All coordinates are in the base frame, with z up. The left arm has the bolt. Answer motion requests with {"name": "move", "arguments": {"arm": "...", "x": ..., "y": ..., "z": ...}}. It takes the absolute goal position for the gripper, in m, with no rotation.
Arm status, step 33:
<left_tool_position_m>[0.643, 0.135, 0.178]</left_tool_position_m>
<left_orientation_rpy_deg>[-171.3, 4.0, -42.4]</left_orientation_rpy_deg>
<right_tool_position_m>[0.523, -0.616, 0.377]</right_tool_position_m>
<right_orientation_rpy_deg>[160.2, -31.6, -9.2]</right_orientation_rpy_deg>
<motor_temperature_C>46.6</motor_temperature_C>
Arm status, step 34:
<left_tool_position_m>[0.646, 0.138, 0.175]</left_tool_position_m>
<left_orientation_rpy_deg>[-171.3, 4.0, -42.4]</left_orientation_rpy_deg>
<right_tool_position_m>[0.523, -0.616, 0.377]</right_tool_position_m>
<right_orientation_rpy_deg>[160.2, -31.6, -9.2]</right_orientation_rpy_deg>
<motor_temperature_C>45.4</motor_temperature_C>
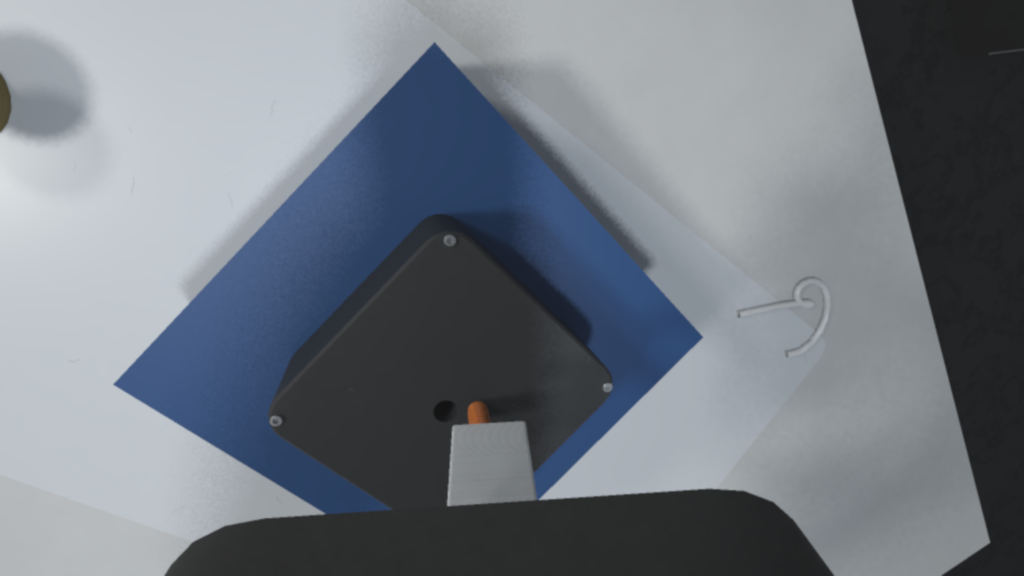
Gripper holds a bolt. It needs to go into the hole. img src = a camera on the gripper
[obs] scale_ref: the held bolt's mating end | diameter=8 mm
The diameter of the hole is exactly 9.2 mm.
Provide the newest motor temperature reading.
45.4 C

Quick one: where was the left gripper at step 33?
[0.643, 0.135, 0.178]
